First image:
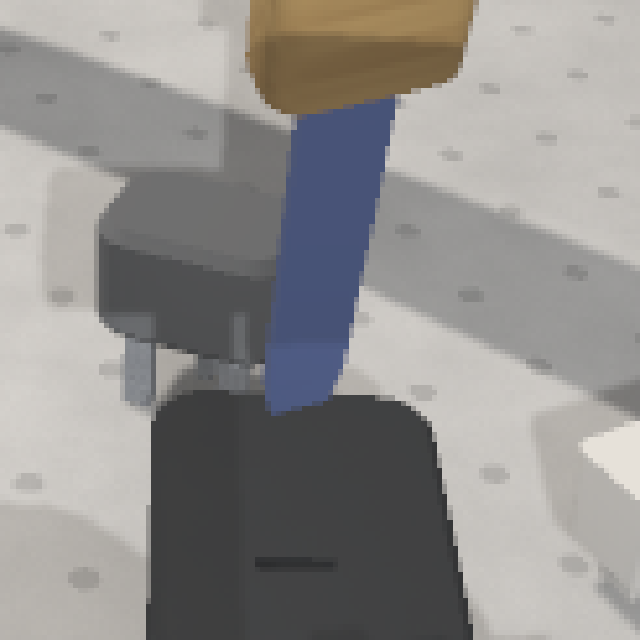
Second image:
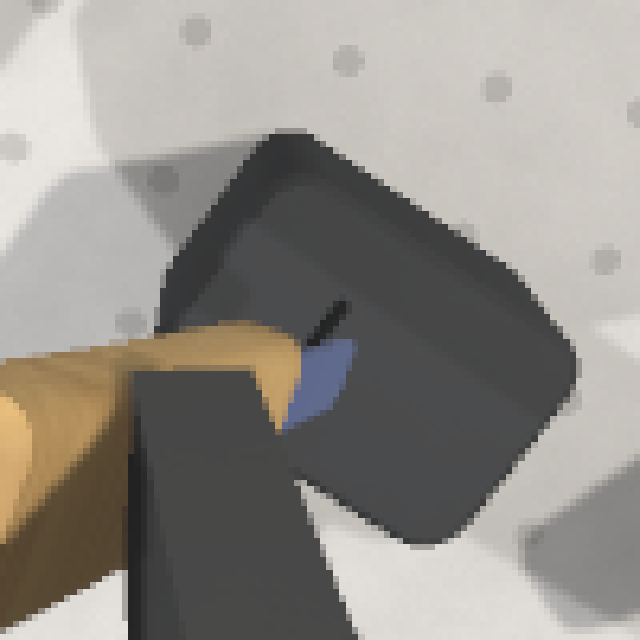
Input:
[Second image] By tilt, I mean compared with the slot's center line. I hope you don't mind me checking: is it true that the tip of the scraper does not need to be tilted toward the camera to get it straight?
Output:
No

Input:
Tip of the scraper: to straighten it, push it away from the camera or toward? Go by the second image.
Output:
Toward

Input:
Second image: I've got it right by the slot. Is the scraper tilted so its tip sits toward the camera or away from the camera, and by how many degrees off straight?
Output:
Tip away from the camera, 16°

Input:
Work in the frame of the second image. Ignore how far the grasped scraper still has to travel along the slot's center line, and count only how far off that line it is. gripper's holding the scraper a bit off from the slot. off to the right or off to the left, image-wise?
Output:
to the right

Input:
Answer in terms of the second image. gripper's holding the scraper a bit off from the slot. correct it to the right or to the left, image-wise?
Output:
to the left

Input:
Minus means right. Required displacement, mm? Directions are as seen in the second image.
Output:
2 mm

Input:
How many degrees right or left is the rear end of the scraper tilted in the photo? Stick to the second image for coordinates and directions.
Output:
13° left.

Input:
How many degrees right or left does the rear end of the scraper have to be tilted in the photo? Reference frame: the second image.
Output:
13° right.

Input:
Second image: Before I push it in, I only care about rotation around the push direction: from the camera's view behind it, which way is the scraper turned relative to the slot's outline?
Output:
Counterclockwise

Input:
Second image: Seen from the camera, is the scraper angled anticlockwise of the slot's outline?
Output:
Yes
